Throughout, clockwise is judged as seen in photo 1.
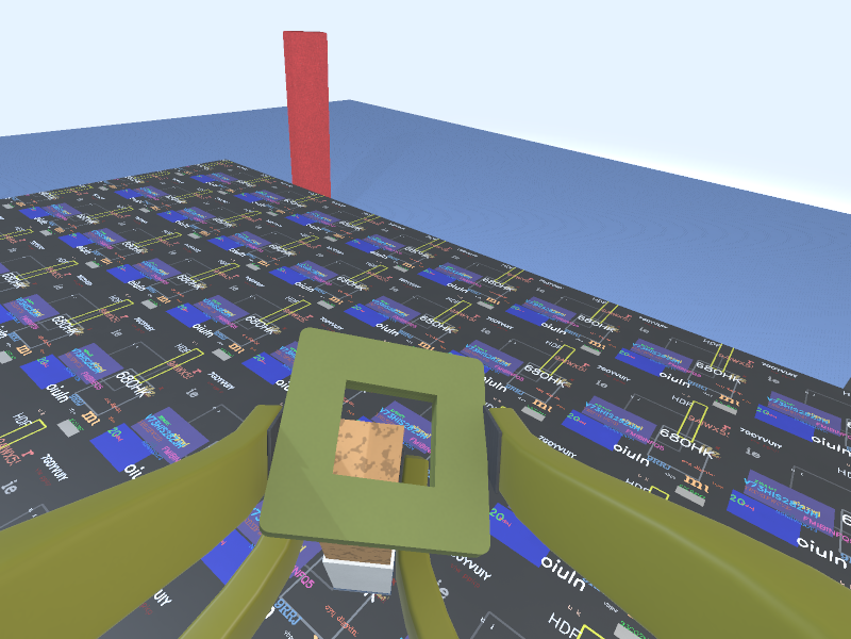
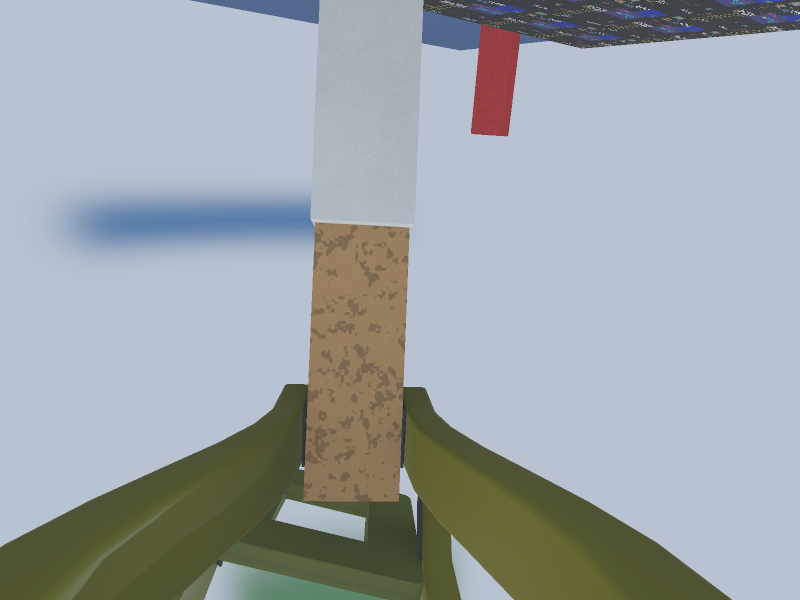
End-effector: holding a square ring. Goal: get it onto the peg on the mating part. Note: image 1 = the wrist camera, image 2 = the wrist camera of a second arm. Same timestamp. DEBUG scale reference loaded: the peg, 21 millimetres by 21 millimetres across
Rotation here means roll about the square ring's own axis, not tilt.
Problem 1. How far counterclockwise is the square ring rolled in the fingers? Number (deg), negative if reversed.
-3
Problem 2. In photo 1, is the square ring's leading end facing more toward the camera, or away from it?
Away
